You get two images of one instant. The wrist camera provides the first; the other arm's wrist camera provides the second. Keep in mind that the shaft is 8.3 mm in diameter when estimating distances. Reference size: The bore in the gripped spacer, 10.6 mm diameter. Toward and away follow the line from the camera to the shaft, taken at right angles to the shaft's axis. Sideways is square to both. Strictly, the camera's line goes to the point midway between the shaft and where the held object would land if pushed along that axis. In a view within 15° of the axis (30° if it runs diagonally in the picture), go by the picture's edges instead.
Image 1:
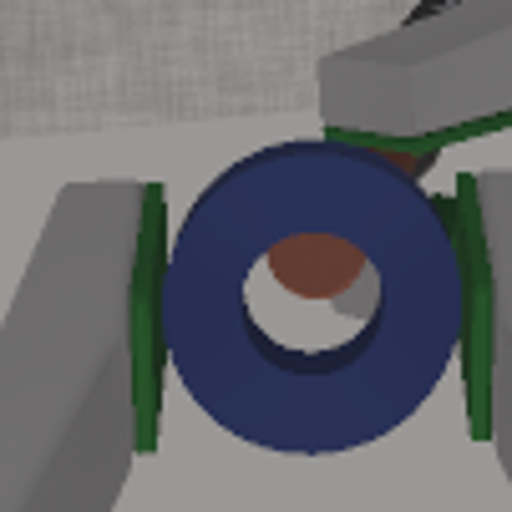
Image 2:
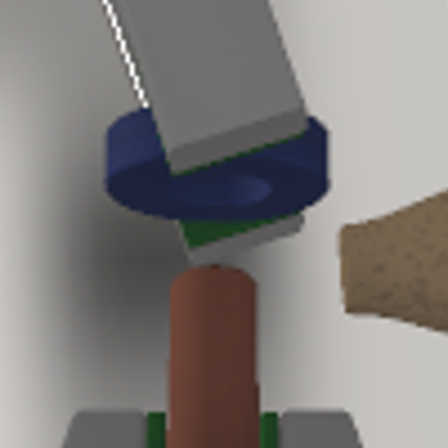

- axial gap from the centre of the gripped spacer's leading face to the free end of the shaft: 9.0 mm
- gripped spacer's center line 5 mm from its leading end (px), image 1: [312, 302]

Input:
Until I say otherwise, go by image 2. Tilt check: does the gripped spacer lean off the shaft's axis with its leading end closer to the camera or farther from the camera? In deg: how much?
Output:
farther, 10°
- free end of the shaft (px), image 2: [214, 281]
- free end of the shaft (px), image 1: [313, 251]
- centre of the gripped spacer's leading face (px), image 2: [217, 190]

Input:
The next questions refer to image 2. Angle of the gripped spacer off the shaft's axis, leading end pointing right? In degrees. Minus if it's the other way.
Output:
0
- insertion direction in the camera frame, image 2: [0.01, 0.82, -0.58]

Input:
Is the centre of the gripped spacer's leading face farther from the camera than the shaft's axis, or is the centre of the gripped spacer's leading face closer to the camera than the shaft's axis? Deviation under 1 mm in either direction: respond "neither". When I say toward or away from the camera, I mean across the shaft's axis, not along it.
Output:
closer

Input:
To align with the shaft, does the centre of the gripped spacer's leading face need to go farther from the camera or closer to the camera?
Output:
farther
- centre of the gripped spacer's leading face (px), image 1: [312, 282]

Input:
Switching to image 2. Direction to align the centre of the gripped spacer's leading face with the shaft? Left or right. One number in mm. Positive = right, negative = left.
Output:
-0.1
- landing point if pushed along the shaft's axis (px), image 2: [216, 275]
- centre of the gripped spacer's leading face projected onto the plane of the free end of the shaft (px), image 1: [331, 249]
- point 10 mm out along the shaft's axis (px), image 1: [291, 288]
